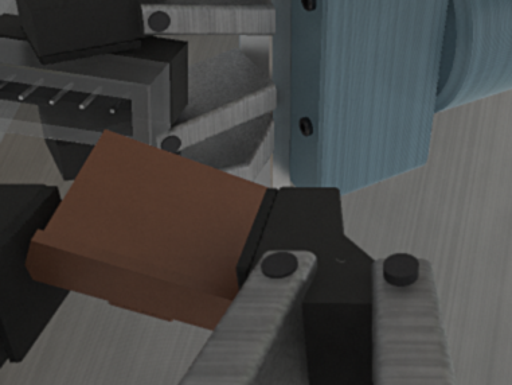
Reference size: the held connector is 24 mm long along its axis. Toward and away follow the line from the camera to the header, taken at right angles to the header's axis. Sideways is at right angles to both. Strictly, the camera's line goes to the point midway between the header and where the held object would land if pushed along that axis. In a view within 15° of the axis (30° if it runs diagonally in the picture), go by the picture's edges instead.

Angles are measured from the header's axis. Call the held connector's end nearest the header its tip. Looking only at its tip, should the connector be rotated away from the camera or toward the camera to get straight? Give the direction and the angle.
Away from the camera, 7.4°
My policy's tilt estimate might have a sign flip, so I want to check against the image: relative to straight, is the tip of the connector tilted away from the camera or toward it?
The tip is tilted toward the camera.
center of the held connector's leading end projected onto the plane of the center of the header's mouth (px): [224, 128]
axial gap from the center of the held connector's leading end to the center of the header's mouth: 18 mm
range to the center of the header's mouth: 15.3 cm
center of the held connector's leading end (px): [195, 178]
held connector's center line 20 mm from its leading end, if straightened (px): [152, 253]
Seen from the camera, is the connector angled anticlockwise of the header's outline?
No
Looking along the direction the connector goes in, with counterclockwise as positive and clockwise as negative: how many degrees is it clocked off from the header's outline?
-18.9°
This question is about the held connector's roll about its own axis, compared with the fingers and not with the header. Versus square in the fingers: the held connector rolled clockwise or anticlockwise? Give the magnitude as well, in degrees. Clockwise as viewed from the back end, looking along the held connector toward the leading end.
clockwise, 27.4 degrees
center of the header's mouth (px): [47, 105]
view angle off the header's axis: 40.6 degrees
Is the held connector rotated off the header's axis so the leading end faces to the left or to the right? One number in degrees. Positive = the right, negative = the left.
-7.5
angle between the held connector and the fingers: 11.6 degrees
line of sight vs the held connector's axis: 47.9 degrees
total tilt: 10.5 degrees
